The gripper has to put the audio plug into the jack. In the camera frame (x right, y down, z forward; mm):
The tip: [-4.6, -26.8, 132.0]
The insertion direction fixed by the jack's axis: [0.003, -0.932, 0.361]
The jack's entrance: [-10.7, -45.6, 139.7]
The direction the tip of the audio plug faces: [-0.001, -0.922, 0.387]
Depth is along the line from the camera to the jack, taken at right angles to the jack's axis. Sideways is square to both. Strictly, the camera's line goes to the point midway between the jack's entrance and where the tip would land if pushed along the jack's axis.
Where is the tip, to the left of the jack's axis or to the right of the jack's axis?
right
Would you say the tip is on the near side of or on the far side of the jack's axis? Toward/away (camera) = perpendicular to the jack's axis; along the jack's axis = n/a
near side
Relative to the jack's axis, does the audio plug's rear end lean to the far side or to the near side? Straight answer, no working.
near side
